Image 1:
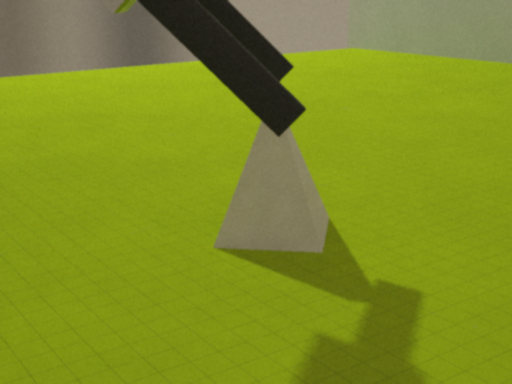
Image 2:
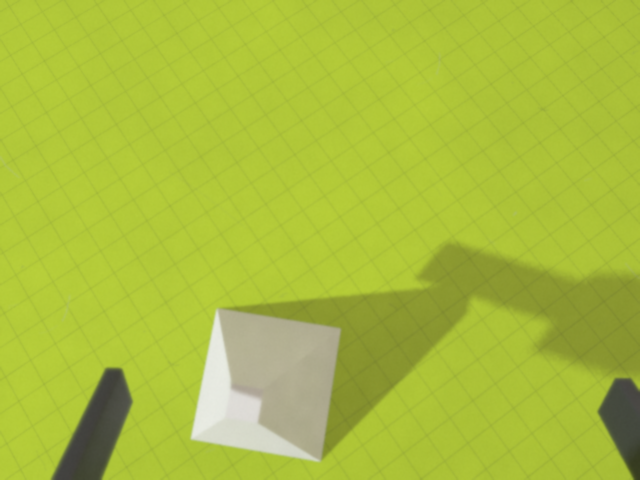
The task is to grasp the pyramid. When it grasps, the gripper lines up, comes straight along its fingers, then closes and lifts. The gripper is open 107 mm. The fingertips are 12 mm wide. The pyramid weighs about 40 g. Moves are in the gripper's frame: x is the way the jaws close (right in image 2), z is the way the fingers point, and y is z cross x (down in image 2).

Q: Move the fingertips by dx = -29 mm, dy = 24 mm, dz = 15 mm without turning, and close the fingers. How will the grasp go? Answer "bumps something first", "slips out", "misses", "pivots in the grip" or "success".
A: success

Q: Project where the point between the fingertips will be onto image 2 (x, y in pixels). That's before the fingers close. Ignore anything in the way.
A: (253, 400)

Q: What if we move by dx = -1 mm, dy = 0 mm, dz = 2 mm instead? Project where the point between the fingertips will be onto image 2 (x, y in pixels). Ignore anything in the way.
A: (360, 384)

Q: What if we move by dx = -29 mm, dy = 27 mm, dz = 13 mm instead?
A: (253, 414)
